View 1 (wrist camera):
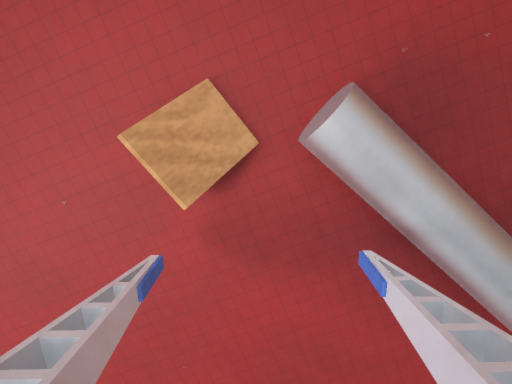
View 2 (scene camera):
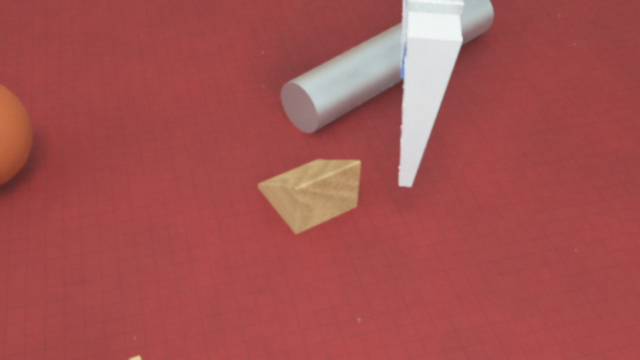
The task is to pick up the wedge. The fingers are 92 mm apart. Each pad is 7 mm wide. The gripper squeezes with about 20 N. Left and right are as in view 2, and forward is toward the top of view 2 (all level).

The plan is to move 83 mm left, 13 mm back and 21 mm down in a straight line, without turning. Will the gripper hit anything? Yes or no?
Yes
